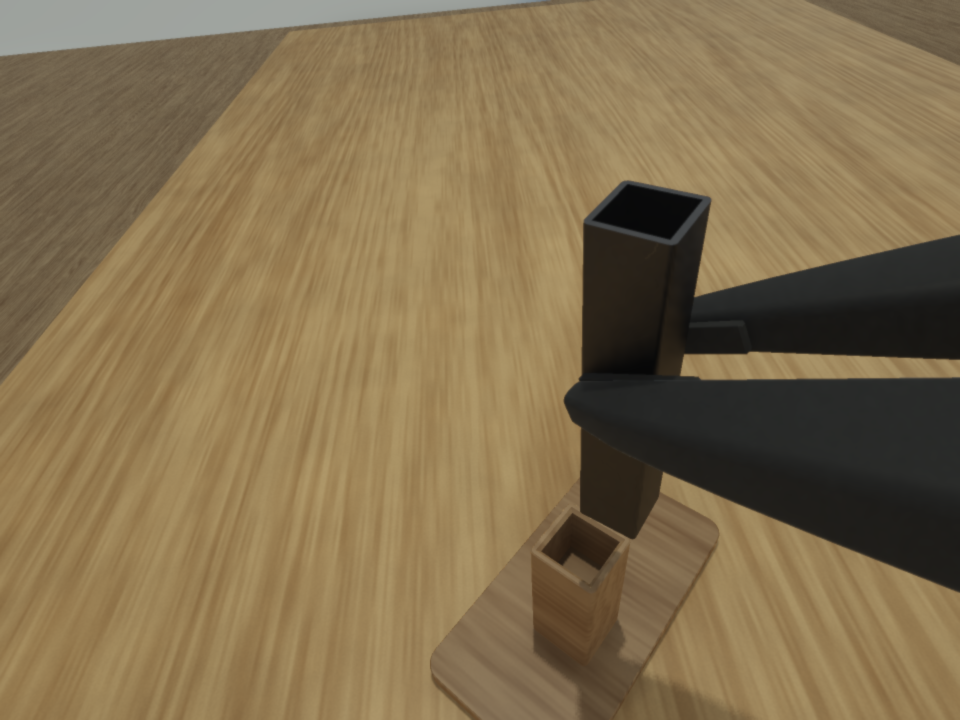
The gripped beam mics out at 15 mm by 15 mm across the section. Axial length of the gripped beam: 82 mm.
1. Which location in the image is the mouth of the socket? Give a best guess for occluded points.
(580, 544)
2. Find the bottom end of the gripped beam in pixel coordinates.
(619, 503)
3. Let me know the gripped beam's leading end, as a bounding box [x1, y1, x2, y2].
[578, 468, 660, 540]
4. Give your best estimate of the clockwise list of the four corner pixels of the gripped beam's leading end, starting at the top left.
(605, 468), (660, 494), (634, 540), (578, 511)
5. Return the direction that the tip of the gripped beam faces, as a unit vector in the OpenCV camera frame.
[0.11, 0.72, 0.69]
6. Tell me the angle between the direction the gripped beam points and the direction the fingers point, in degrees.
63°
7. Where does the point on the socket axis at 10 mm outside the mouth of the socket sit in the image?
(581, 525)
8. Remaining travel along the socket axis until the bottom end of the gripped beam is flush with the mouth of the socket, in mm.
28.5 mm
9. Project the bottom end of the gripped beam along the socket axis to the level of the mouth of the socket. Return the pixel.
(611, 562)
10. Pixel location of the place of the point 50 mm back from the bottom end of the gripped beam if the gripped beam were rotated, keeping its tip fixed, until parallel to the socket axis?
(639, 352)
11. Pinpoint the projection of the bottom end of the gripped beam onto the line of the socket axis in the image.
(584, 485)
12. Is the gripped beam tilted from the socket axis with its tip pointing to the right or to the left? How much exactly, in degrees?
right, 1°
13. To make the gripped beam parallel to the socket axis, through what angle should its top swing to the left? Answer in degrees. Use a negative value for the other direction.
-1
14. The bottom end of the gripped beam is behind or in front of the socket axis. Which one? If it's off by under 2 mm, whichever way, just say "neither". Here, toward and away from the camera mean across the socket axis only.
in front
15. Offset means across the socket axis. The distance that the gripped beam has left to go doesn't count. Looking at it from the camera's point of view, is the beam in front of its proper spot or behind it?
front
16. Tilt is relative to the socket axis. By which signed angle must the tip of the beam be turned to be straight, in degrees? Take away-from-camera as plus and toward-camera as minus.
-3°
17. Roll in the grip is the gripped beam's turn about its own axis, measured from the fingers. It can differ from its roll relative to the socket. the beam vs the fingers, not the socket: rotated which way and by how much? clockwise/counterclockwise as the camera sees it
counterclockwise, 4°
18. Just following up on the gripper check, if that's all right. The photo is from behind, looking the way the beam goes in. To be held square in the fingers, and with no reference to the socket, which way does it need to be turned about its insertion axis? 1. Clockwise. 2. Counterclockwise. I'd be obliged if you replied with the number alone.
1
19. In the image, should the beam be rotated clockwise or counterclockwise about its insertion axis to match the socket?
clockwise
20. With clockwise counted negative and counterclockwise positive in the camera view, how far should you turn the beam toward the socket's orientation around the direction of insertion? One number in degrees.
-4°
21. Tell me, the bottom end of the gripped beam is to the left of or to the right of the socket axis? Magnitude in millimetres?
right, 9.0 mm
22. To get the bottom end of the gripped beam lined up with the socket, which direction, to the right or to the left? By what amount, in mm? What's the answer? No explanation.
left, 9.0 mm
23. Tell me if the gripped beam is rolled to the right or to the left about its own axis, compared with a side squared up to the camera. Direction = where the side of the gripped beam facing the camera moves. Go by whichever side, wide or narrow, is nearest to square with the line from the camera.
left
